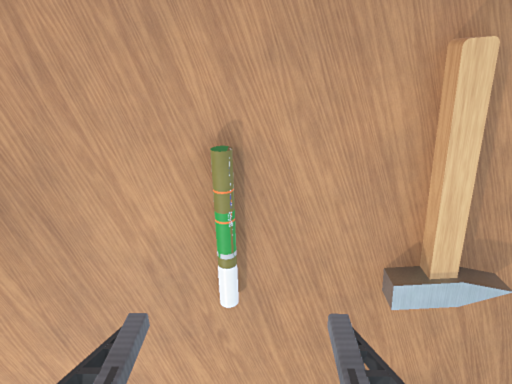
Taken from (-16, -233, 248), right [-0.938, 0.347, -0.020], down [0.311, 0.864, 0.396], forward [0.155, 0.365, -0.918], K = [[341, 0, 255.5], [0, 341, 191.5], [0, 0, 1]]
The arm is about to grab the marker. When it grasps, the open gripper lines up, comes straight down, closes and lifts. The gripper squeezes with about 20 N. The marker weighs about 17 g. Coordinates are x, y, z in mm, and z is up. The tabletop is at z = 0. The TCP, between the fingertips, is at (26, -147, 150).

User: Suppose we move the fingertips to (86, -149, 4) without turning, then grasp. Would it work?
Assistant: No
